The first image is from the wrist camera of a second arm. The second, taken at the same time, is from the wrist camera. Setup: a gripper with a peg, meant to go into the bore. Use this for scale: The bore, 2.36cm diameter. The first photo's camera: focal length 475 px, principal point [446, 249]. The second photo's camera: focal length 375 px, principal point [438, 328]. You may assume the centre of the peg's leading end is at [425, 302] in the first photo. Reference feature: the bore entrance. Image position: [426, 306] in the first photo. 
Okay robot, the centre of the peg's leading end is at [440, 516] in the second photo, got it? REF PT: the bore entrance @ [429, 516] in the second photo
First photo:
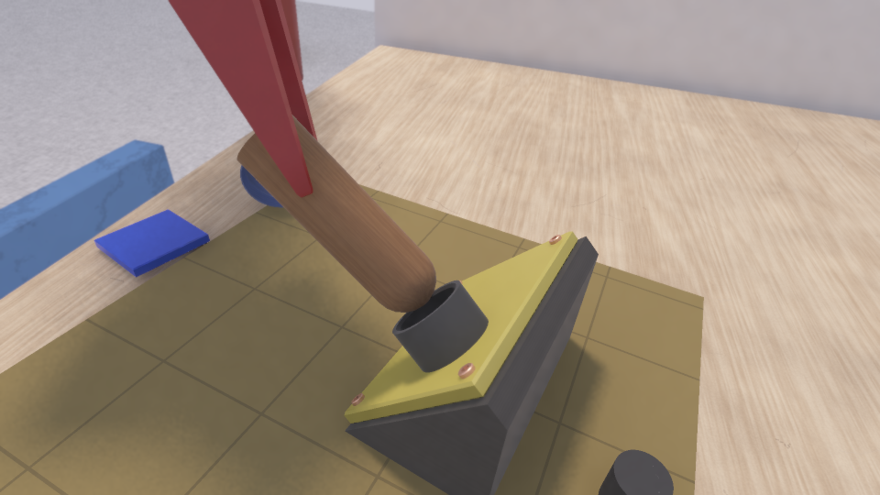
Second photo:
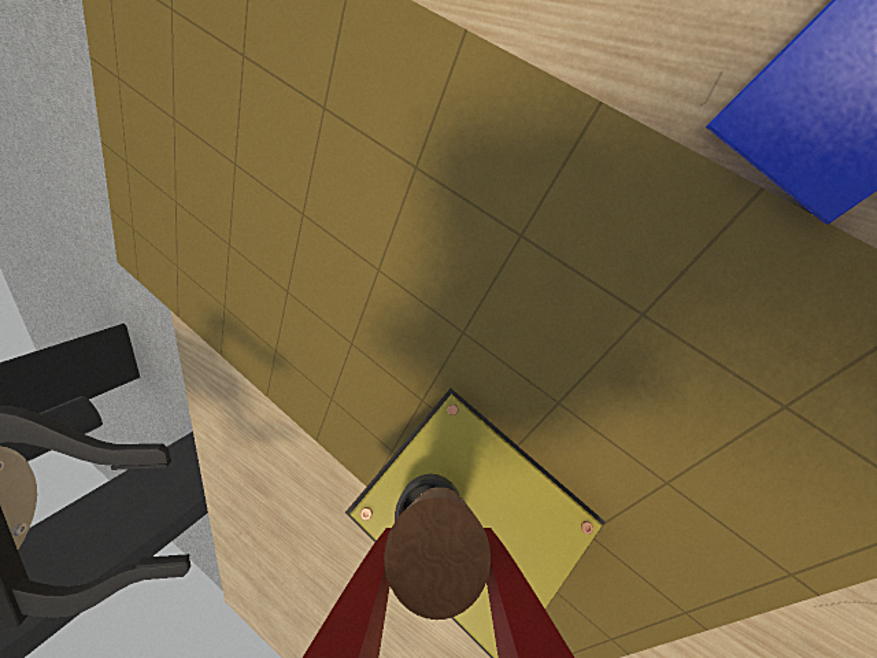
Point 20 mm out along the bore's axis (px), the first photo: [390, 260]
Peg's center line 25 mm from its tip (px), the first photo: [375, 251]
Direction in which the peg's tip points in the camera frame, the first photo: [0.68, 0.72, 0.15]
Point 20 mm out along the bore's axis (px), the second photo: [428, 529]
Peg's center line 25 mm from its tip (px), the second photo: [439, 524]
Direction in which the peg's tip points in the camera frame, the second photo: [0.01, 0.36, 0.93]
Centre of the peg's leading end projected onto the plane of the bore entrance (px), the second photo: [440, 516]
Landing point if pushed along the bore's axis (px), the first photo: [426, 302]
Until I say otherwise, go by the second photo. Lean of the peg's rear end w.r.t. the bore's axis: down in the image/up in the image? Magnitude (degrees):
7° up
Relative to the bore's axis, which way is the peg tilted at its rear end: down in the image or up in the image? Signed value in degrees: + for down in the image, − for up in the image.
-7
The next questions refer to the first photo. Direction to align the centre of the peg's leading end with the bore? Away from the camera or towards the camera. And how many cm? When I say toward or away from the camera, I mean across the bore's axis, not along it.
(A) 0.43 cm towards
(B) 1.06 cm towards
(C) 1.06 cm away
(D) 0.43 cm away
A
